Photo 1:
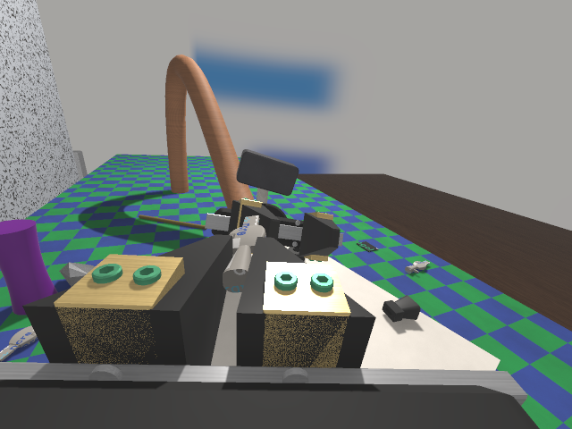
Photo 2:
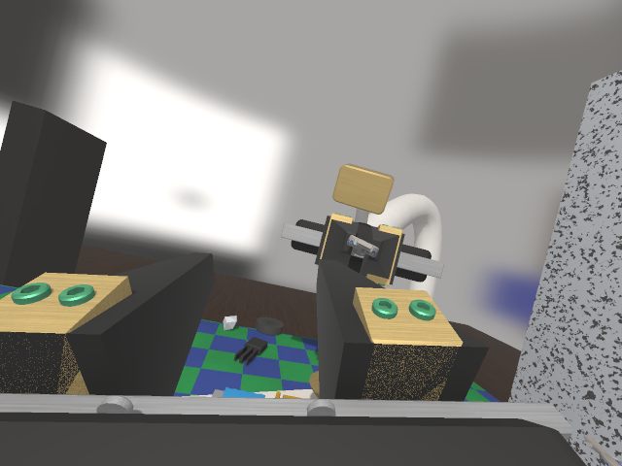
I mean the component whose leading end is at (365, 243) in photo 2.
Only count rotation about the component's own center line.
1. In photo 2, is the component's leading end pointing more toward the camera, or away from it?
Toward

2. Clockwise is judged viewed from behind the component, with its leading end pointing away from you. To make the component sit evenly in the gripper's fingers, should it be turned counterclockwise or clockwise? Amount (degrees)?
12° clockwise
